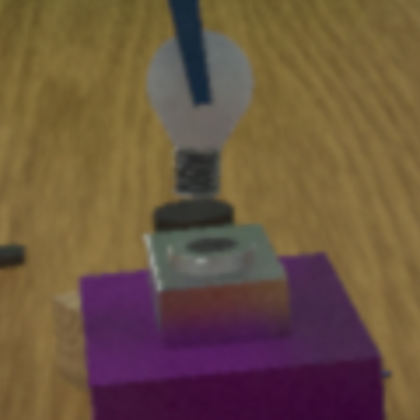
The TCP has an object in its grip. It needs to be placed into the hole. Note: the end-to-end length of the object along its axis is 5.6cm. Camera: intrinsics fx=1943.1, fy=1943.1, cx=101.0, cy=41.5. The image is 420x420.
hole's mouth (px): [211, 245]
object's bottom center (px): [196, 193]
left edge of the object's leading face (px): [174, 193]
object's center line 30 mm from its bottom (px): [199, 106]
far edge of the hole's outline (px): [210, 237]
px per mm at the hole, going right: 2.9
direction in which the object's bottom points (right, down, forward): [-0.02, 0.99, 0.15]
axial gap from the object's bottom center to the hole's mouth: 19 mm

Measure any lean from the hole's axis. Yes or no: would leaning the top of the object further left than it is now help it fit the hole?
yes

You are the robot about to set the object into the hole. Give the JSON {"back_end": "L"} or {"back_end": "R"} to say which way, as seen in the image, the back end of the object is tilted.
{"back_end": "R"}

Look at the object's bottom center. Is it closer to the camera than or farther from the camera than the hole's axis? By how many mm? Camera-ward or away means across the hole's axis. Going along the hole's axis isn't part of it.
Hard to tell from this view: somewhere between 8 mm closer and 9 mm farther. A closer look or another angle would help.
